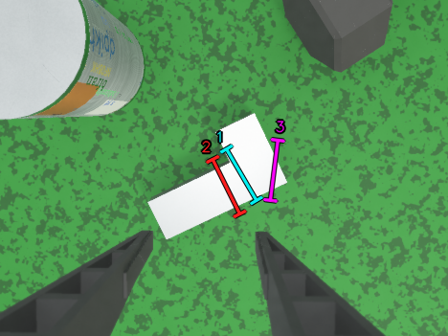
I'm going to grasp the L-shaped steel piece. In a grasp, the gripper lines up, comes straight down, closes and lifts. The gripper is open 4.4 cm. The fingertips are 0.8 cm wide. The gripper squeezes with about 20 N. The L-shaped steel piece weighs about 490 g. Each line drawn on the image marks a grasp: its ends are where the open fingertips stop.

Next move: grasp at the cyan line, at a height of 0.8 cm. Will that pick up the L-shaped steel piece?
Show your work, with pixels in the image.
Open fingertips: (226, 149) and (256, 200)
Way in: a finger hits the L-shaped steel piece at (224, 149).
Answer: No
